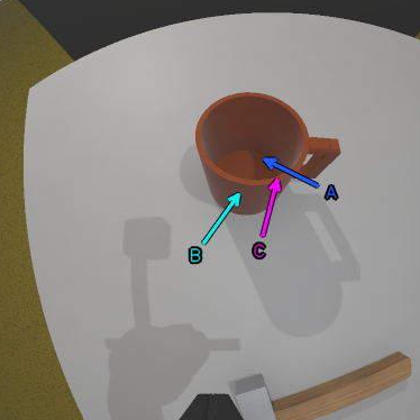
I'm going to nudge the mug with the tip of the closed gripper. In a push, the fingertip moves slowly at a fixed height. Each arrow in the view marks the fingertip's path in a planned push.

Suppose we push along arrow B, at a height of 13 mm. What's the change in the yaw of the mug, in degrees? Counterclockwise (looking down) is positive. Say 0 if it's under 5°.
0
